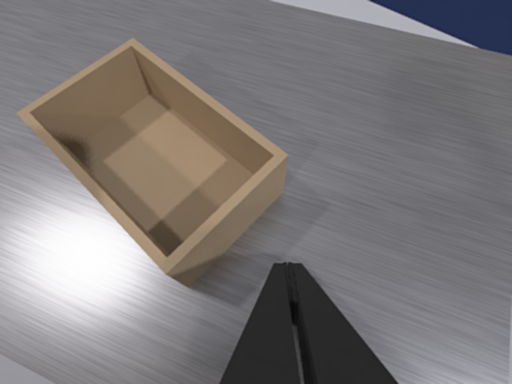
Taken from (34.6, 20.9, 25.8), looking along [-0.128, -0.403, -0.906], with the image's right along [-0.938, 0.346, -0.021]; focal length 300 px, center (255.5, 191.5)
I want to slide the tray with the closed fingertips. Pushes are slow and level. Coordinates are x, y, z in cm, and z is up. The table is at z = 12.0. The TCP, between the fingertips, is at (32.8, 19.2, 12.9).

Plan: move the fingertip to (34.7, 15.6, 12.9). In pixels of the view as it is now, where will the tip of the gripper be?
(218, 212)

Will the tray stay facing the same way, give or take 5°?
Yes
